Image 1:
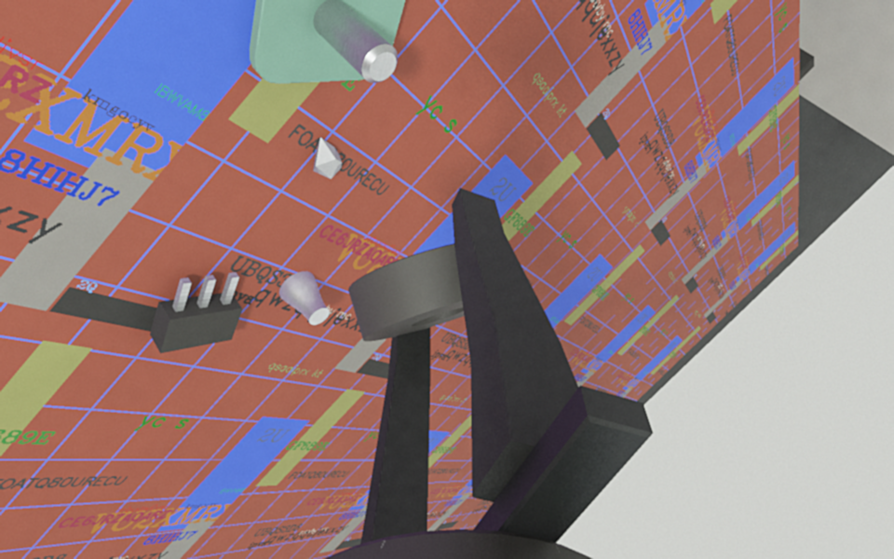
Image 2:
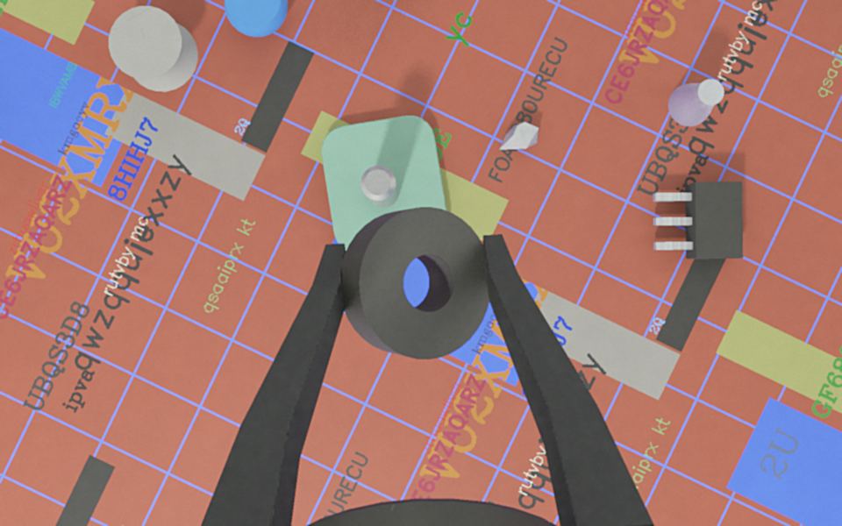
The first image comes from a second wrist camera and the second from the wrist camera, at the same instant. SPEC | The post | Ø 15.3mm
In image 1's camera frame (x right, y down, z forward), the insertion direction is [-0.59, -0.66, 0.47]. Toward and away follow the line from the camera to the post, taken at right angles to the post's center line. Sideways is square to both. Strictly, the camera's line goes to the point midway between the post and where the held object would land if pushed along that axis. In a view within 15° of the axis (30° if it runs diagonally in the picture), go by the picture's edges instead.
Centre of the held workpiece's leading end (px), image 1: (424, 266)
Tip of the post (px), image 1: (383, 66)
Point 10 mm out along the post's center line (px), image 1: (398, 81)
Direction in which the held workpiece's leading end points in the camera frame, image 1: [-0.30, -0.94, 0.14]
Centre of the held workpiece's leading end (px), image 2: (405, 282)
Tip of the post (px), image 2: (377, 182)
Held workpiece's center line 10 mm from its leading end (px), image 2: (422, 282)
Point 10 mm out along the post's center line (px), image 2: (375, 179)
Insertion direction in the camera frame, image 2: [0.00, 0.00, 1.00]
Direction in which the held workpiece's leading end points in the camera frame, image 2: [-0.50, 0.01, 0.87]
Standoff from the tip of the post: 88 mm
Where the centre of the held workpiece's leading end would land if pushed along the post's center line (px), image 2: (412, 276)
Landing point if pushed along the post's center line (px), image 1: (271, 93)

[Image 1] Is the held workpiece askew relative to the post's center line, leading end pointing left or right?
Right

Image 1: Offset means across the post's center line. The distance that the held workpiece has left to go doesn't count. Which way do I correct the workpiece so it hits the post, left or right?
right

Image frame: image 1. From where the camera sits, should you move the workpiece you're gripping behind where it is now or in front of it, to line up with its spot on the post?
Behind

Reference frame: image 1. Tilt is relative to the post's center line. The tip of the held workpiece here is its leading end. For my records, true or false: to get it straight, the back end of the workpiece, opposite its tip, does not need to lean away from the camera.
True

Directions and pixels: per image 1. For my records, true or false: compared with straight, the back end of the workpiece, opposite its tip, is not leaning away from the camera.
False

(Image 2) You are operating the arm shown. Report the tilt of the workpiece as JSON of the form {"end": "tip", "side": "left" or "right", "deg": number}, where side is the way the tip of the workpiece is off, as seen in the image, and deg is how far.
{"end": "tip", "side": "left", "deg": 30}
